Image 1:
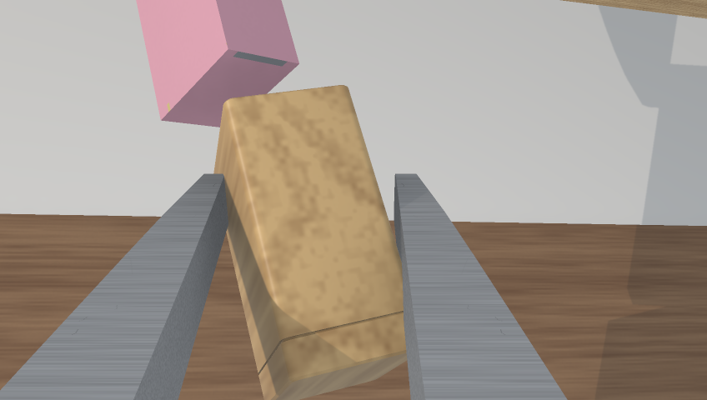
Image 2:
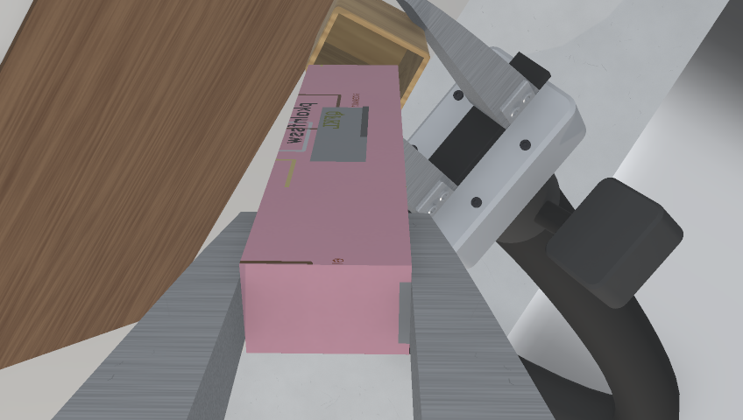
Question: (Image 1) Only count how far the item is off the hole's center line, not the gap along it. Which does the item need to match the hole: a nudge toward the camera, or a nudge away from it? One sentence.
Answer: It needs a nudge away from the camera.

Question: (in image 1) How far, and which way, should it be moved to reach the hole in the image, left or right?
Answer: 7.2 mm right

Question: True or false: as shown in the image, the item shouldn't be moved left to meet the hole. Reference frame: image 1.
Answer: True

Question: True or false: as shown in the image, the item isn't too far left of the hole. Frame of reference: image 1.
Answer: False
